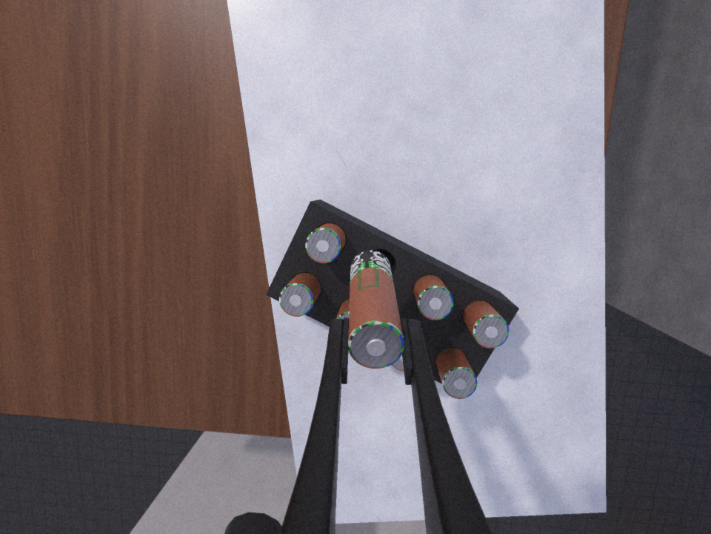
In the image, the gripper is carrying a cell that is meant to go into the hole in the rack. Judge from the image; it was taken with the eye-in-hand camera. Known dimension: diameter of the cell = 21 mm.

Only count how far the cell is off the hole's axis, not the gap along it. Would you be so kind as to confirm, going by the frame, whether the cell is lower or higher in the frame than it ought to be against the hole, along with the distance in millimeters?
Higher, 9 mm

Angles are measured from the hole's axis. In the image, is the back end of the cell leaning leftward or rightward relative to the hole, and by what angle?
Rightward, 3.3°

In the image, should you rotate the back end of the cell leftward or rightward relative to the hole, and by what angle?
Leftward, 3.3°

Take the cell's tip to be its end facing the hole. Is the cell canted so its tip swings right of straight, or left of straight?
Left

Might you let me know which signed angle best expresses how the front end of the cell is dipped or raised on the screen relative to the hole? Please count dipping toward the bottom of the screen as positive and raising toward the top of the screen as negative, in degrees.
-13.4°

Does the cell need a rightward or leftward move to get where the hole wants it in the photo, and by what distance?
Rightward, 5 mm

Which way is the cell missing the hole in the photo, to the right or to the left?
It's missing it to the left.
